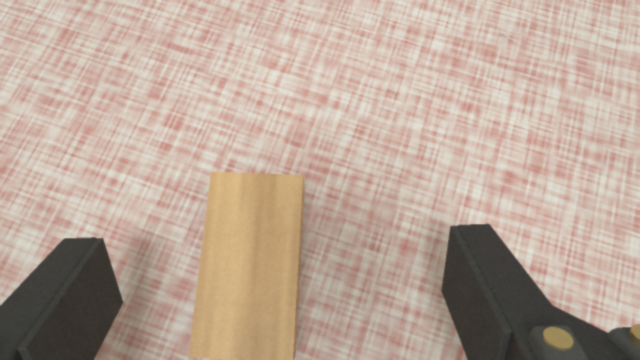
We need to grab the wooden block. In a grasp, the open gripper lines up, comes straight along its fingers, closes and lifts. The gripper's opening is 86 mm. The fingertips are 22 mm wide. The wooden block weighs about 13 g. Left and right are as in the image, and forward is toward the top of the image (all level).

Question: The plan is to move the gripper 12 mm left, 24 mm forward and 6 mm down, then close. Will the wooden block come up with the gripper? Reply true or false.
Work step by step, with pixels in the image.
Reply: Open fingertips: [92, 187] and [390, 177]
Their height above the table: 22 mm
Way in: clear.
The fingers overlap it by 1 mm from their tips.
They meet a corner or a slope.
That's too steep for friction to hold.
Answer: false

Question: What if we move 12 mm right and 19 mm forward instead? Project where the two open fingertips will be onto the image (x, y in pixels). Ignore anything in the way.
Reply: [169, 200] and [484, 189]

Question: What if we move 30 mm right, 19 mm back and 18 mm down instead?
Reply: [239, 342] and [538, 331]

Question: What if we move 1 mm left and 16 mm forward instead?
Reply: [120, 208] and [437, 198]

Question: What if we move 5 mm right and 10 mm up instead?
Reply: [116, 266] and [477, 254]
